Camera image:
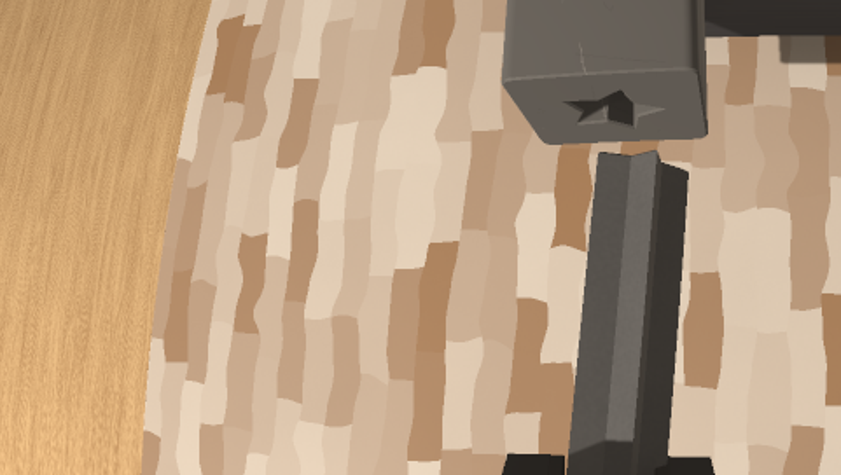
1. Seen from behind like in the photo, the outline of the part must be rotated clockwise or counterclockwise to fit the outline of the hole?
counterclockwise

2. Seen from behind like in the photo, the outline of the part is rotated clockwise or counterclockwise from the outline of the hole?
clockwise

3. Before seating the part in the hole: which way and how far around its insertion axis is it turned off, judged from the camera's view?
clockwise 9°

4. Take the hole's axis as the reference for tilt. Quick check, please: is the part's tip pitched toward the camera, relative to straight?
No

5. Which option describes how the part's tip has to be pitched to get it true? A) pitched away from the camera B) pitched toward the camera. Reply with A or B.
B

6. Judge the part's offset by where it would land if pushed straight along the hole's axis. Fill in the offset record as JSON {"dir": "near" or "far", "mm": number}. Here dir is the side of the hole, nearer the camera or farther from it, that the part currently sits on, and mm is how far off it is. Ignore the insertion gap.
{"dir": "near", "mm": 12.8}

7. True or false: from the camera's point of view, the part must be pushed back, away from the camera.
True

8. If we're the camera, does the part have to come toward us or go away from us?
away from us

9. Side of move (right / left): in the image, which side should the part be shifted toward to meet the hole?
Left

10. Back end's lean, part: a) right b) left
b

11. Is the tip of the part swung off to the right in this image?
Yes.
